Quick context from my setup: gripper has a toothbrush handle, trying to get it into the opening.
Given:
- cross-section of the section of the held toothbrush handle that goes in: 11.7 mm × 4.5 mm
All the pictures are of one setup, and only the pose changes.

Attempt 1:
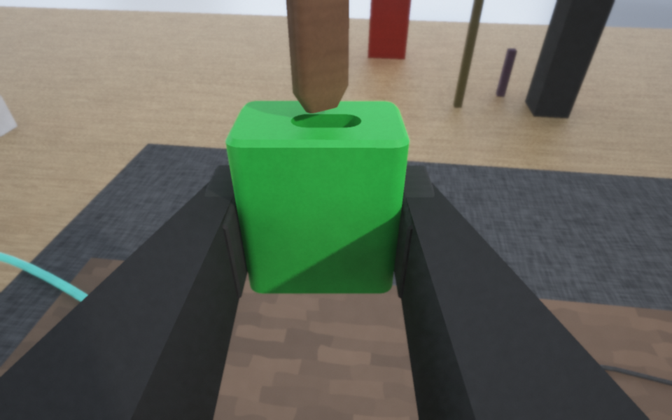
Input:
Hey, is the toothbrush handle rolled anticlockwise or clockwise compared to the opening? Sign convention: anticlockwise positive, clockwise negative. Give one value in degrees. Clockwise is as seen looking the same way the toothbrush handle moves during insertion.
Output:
+31.8
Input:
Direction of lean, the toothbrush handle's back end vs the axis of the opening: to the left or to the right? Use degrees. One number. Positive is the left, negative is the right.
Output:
+0.8
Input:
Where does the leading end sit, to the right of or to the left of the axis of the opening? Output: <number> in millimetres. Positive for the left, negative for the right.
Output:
+0.8
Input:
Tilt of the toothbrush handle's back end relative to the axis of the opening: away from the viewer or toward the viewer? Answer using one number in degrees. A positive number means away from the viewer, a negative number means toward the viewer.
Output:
-0.6
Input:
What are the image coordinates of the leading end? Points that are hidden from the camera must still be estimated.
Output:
(321, 108)

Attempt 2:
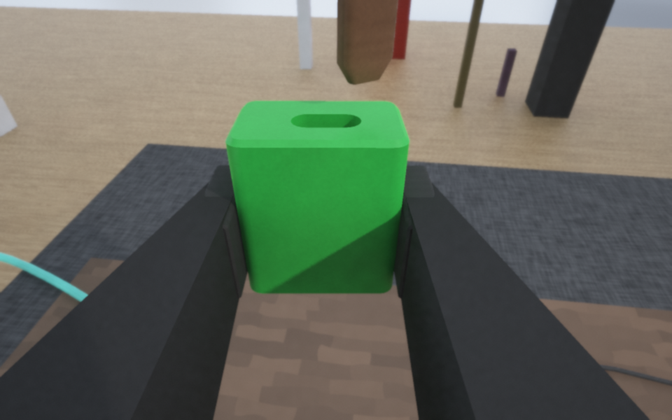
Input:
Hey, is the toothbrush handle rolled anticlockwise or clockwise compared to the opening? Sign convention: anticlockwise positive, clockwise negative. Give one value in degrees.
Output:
+27.9
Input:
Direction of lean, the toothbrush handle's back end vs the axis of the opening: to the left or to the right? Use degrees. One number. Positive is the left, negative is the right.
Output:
-0.4
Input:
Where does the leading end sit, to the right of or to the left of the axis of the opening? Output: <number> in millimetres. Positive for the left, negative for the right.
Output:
-7.3
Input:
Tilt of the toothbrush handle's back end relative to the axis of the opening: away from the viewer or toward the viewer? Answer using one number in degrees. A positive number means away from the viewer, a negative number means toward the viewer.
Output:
-4.6
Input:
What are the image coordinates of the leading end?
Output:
(363, 79)
